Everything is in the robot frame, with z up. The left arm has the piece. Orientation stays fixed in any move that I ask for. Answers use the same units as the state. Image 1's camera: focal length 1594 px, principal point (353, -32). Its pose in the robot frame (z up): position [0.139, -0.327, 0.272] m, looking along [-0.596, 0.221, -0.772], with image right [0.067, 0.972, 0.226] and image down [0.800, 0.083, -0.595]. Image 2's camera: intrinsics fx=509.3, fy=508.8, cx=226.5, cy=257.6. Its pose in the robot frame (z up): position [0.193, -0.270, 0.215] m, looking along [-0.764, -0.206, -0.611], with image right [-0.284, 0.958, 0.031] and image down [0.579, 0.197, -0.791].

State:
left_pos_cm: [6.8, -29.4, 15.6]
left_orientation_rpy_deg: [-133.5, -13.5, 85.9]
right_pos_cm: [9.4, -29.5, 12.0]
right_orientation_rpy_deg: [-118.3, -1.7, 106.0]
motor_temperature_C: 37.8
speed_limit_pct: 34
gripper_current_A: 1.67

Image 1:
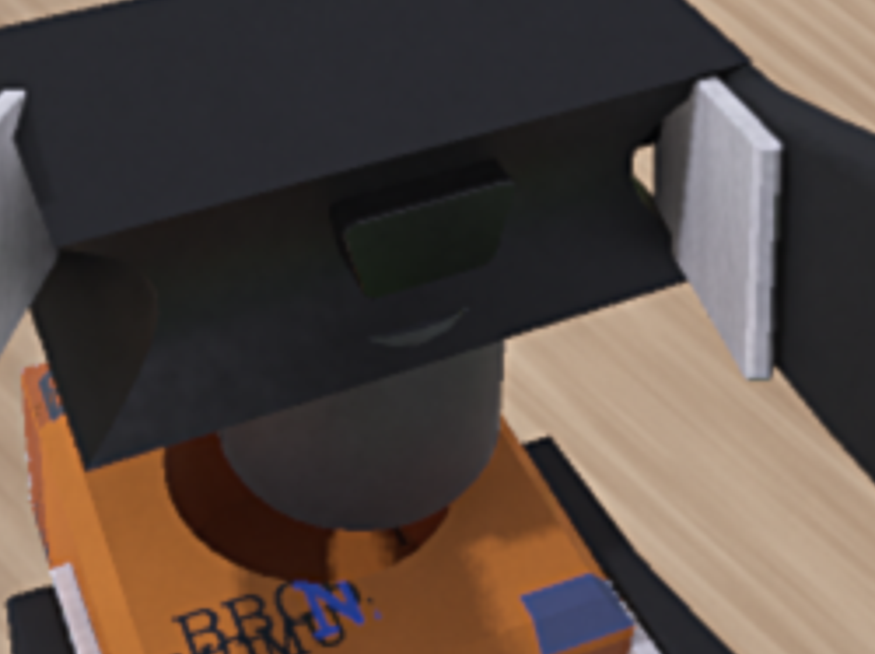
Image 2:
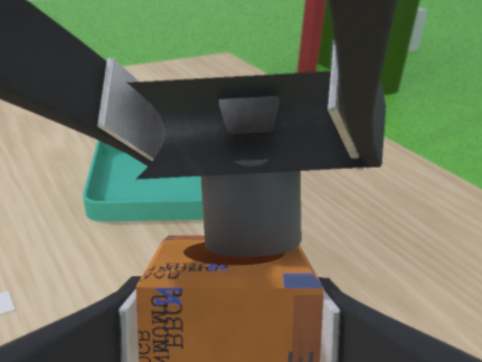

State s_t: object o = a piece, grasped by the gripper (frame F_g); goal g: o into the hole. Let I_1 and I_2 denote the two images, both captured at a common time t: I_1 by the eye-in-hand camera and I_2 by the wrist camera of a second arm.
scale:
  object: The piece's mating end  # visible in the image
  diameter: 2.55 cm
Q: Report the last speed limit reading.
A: 34%
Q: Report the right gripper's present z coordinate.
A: 12.0 cm
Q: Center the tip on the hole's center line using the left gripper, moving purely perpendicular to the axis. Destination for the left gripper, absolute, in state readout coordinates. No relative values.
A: [7.1, -29.9, 15.6]
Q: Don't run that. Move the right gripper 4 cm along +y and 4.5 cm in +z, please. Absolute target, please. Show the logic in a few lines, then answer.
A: Now at [9.4, -29.5, 12.0]
Move by [0.0, 4.0, 4.5]
x: 9.4 + 0.0 = 9.4
y: -29.5 + 4.0 = -25.5
z: 12.0 + 4.5 = 16.5
=> [9.4, -25.5, 16.5]
